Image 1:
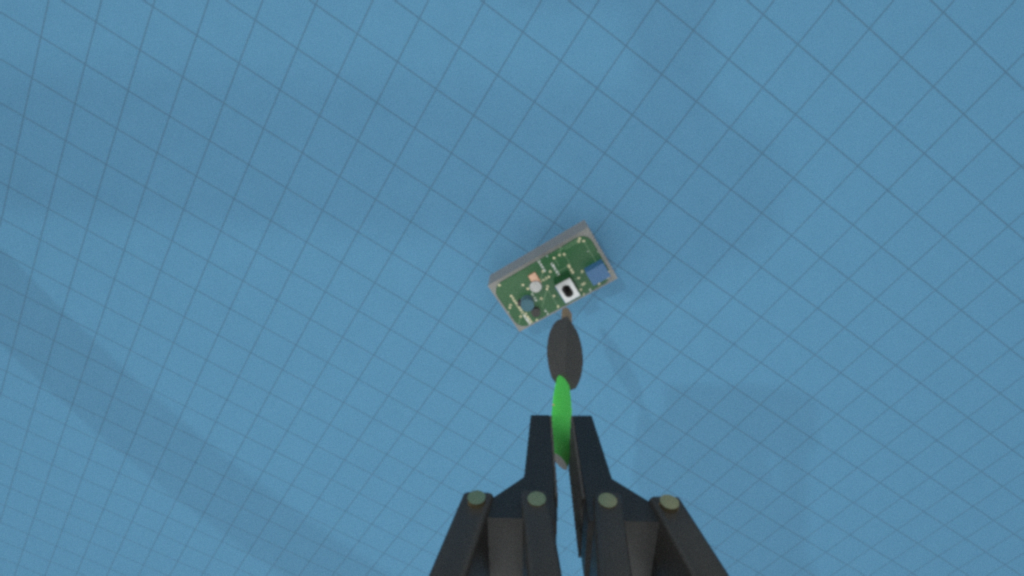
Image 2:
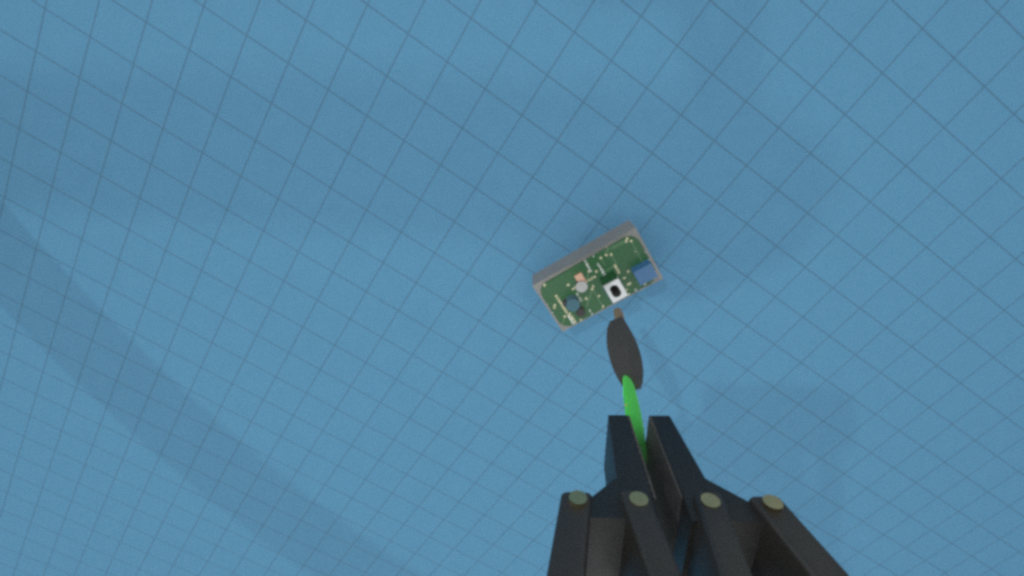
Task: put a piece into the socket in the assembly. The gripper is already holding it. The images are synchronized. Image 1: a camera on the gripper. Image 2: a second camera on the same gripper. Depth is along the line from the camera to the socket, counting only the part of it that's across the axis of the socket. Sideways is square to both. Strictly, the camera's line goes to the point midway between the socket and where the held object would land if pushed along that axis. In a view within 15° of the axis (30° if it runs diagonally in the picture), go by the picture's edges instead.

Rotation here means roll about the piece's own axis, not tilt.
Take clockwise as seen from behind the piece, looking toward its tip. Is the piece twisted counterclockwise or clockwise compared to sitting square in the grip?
counterclockwise
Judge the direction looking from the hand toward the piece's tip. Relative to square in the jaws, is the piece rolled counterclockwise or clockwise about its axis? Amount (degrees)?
counterclockwise, 31°
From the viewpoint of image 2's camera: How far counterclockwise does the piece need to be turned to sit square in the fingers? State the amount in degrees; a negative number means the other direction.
-31
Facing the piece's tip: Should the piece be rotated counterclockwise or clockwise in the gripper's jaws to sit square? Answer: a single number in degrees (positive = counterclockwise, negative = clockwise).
+31
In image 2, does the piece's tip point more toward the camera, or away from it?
away
